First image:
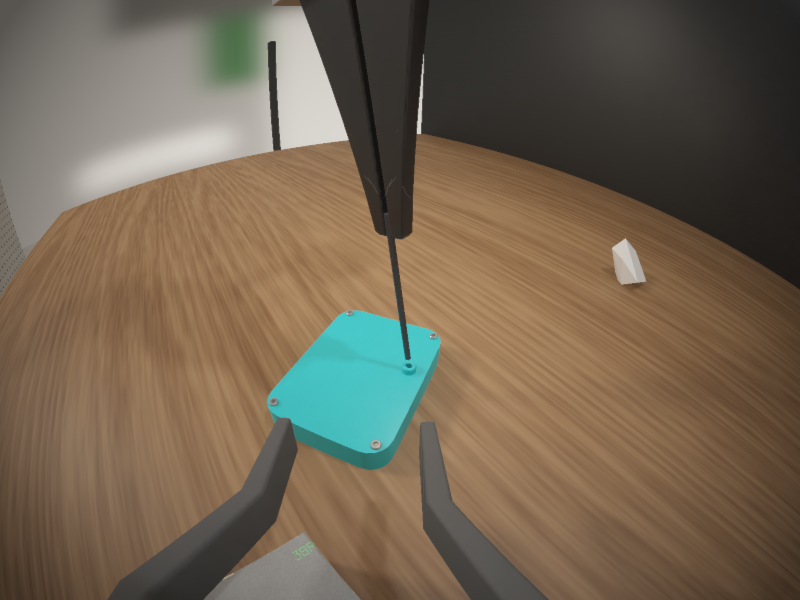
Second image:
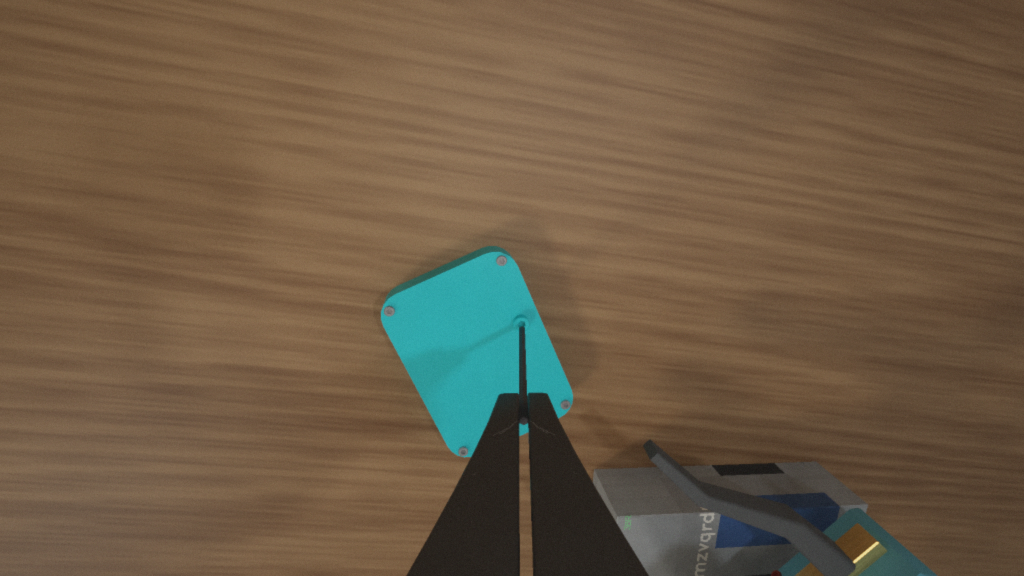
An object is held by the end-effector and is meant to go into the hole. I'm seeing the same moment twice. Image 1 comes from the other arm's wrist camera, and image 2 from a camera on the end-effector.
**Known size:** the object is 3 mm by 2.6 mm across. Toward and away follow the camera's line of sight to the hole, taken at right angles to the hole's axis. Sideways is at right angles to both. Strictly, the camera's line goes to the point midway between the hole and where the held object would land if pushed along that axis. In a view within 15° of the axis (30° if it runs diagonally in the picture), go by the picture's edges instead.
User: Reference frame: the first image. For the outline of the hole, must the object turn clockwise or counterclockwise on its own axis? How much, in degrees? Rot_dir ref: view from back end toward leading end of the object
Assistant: Can't tell exactly from this view: probably between 10° clockwise and 26° counterclockwise. A closer look or another angle would help.
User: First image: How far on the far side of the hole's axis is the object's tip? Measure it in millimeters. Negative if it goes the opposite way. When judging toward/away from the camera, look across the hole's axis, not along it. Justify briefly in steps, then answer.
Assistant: The first image: leading end at (408, 358), hole at (409, 365)
The second image: leading end at (521, 329), hole at (521, 324)
Let g be the gap along the axis, d the offset away from the first image's camera, and s the offset to the right in the first image
s ≈ -0.8 mm
In the first image it looks 3.2 mm out along the axis: 0.7 g + 0.71 d = 3.2
In the second image it looks 1.7 mm out along the axis: 0.35 g - 0.89 d - 0.28 s = 1.7
Solving: g = 4.5 mm, d = 0.1 mm
Answer: 0.1
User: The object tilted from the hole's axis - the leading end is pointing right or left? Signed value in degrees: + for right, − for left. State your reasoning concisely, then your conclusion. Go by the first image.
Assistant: Leading end at (408, 358)
50 mm back along its center line: (394, 264)
If it were straight, that would be at (412, 267)
The difference has a component of 18.4 px left
At about 2.49 px/mm, that's 18.4 / 2.49 = 7.4 mm
Its back end leans asin(7.4 / 50) = 9° that way, so its leading end points right
Answer: 9
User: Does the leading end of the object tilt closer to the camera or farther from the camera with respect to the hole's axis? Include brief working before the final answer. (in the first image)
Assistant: Leading end at (408, 358)
50 mm back along its center line: (394, 264)
If it were straight, that would be at (412, 267)
The difference has a component of 3.2 px farther from the camera
At about 1.21 px/mm, that's 3.2 / 1.21 = 2.6 mm
Its back end leans asin(2.6 / 50) = 3° that way, so its leading end points closer to the camera
Answer: closer
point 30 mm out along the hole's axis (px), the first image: (412, 316)
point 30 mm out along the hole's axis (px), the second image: (533, 349)
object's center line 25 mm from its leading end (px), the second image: (522, 354)
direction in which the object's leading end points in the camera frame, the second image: [0.01, -0.31, 0.95]
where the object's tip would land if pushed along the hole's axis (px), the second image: (520, 325)
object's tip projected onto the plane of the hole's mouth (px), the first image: (407, 365)
